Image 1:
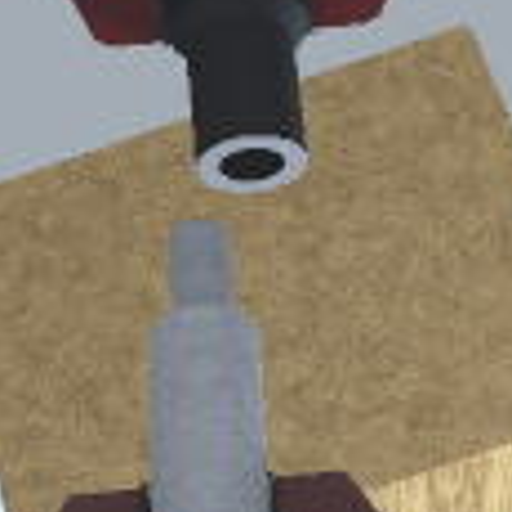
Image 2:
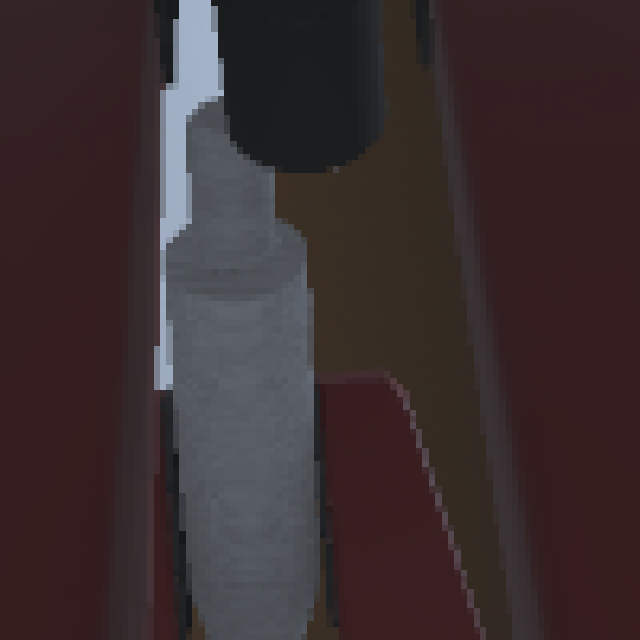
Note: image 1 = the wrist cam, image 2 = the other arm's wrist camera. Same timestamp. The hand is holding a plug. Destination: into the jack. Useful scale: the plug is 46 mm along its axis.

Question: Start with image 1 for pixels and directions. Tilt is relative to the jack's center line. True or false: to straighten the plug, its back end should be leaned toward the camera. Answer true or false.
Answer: false
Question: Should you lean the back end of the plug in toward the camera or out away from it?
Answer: away
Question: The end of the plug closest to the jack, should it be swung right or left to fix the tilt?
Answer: It should be swung left.
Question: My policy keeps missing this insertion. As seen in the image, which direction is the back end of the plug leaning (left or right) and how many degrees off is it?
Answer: Left, 2 degrees
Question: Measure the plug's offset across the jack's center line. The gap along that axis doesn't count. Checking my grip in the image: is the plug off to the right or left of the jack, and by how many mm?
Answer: Left, 5.0 mm
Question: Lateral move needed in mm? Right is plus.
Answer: 5.0 mm
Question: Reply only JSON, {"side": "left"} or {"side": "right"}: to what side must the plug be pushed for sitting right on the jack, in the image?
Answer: {"side": "right"}
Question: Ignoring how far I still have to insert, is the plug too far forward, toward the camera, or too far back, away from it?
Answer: It's too far back.
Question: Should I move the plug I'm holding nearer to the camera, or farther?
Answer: I should move it nearer.
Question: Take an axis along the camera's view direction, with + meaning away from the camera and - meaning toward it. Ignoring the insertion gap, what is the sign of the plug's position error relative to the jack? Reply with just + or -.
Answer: +
